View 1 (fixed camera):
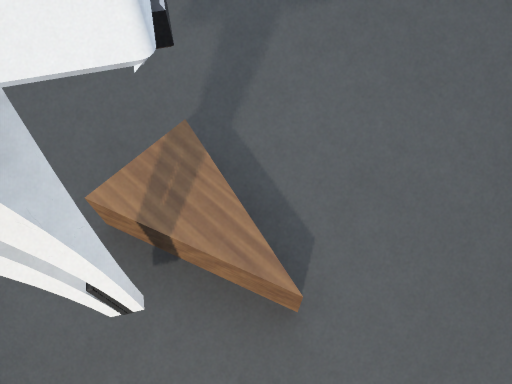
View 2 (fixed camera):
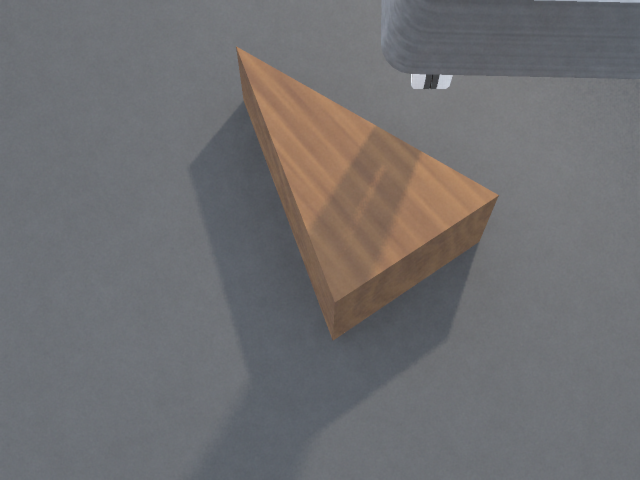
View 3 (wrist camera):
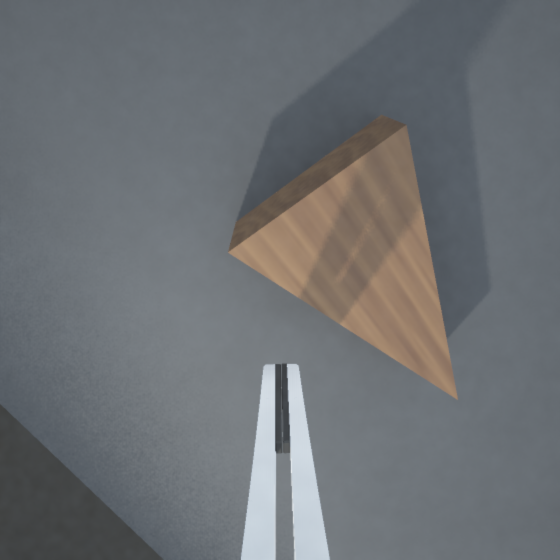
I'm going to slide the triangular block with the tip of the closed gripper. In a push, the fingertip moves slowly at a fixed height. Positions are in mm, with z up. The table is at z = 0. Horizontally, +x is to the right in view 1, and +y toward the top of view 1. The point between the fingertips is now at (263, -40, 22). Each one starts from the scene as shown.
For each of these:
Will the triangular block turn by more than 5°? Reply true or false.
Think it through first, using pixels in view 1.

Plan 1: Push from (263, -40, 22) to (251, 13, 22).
Center of mass: (190, 210)
Path: (128, 307) to (123, 195)
Looking along the push, its line passes 30 mm left of the center of mass.
Pushing on the left turns it clockwise.
Answer: true

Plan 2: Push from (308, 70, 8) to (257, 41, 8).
Center of mass: (190, 210)
Path: (244, 123) to (152, 164)
Looking along the push, its line passes 40 mm right of the center of mass.
Pushing on the right turns it counterclockwise.
Answer: true
